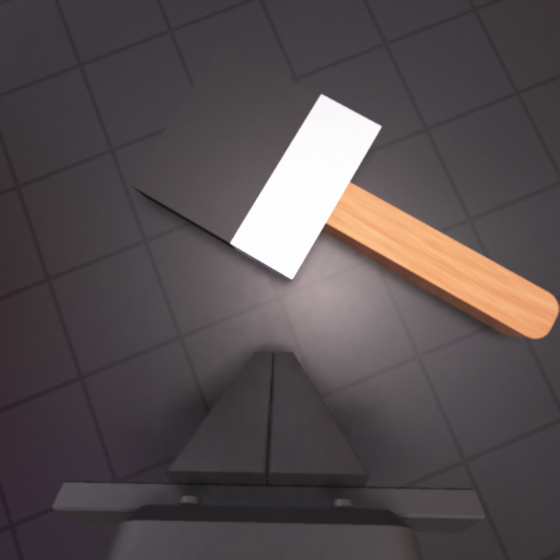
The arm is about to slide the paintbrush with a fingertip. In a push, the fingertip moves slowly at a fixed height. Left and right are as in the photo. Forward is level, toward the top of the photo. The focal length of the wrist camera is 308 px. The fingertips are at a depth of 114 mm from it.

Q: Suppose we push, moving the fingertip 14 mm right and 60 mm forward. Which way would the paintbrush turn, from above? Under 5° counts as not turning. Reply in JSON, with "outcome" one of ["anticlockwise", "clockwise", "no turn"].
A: {"outcome": "no turn"}
